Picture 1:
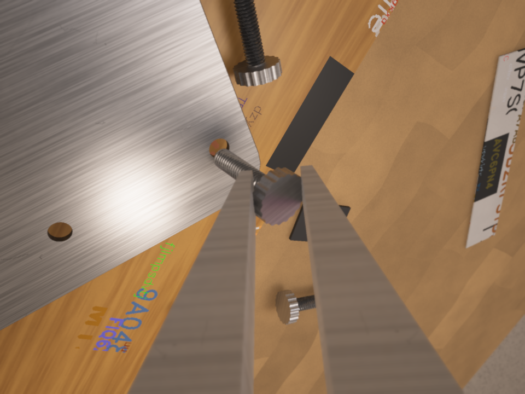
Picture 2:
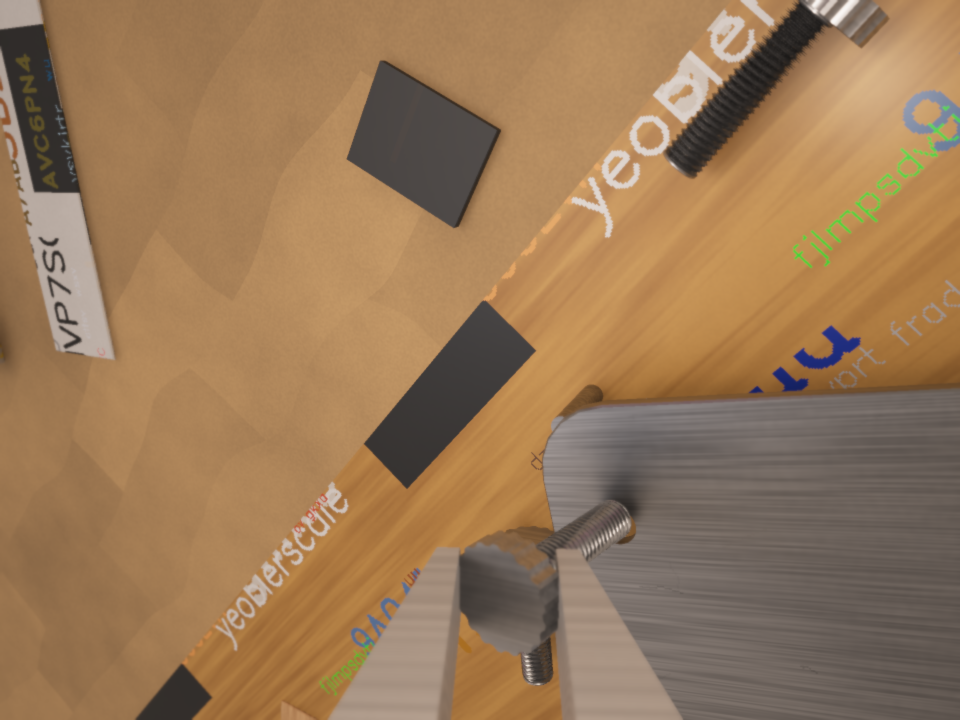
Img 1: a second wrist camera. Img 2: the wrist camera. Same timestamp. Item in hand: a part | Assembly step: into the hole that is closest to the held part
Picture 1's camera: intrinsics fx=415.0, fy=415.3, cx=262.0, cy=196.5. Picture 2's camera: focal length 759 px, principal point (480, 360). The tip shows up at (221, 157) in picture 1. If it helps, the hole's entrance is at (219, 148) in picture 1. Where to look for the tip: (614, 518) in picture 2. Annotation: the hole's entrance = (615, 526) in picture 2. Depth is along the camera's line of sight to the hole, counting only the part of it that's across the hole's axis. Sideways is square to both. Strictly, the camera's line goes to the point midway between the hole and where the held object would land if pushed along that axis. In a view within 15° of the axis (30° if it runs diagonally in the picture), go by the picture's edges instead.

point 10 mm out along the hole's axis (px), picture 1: (228, 158)
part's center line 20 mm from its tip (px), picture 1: (252, 178)
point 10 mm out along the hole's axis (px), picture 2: (600, 551)
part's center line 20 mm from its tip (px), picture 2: (557, 557)
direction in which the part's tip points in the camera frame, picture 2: [0.64, -0.20, 0.74]
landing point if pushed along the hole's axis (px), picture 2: (617, 513)
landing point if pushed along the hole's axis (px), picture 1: (220, 155)
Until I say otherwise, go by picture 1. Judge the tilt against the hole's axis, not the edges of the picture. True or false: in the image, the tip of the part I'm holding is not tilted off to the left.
False
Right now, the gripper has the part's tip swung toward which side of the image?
Left
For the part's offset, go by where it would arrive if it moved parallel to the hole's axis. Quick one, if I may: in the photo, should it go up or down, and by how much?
Up, 3 mm
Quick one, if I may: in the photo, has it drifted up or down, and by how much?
Down, 3 mm
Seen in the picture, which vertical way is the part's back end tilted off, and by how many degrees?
Down, 3°
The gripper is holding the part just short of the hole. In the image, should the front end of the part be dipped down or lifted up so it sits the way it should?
down
